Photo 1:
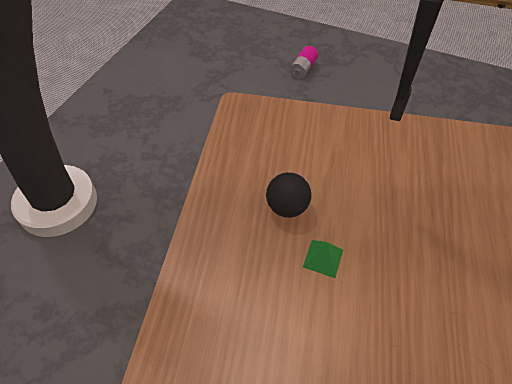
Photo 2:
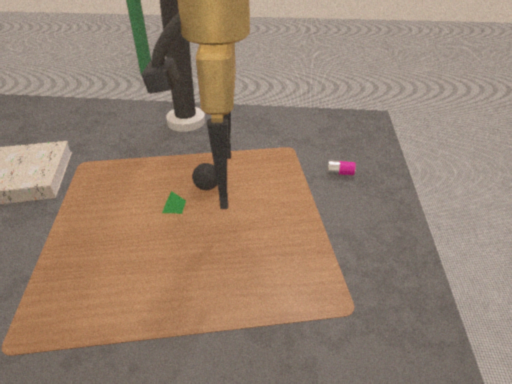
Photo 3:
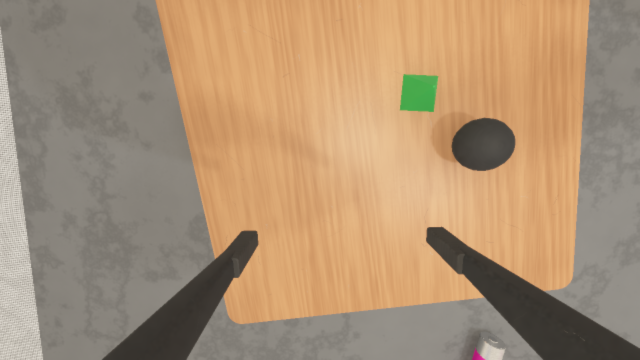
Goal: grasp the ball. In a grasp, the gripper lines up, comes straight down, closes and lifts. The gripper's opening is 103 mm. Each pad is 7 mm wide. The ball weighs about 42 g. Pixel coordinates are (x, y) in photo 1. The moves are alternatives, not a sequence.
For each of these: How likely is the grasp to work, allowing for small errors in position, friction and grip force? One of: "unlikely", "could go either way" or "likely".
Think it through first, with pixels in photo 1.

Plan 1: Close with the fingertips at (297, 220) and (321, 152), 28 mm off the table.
Way in: clear.
The fingers overlap it by 17 mm from their tips.
They only catch its edge, so the first finger pushes it aside.
Answer: unlikely

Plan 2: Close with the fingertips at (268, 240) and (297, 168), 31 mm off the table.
Way in: clear.
The fingers overlap it by 20 mm from their tips.
Width at the pads: 48 mm
Once gripped, the pads press on it about 10° from head-on.
Weight: about 42 g
Center of mass: (288, 195), 1 mm horizontally from the middle of where it's gripped
The pads can hold that.
Answer: likely

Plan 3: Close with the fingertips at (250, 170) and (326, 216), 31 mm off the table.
Way in: clear.
The fingers overlap it by 20 mm from their tips.
Width at the pads: 49 mm
Once gripped, the pads press on it about 10° from head-on.
Weight: about 42 g
Center of mass: (288, 195), 2 mm horizontally from the middle of where it's gripped
The pads can hold that.
Answer: likely

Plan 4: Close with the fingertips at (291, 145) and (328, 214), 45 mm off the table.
Way in: clear.
Between the pads: nothing. They close 3 mm short of it.
Answer: unlikely

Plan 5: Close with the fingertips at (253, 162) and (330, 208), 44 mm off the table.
Way in: clear.
The fingers overlap it by 7 mm from their tips.
They meet a corner or a slope.
That's too steep for friction to hold.
Answer: unlikely

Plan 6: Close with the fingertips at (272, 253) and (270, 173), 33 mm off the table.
Way in: clear.
The fingers overlap it by 12 mm from their tips.
They only catch its edge, so the first finger pushes it aside.
Answer: unlikely
